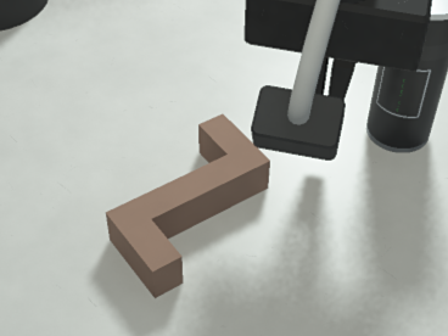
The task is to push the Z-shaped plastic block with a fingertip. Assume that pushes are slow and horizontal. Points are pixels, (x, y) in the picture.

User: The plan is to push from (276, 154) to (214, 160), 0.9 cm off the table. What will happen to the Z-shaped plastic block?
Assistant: It slides, and turns counterclockwise by about 15° (seen from above).

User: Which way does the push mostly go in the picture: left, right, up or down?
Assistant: left
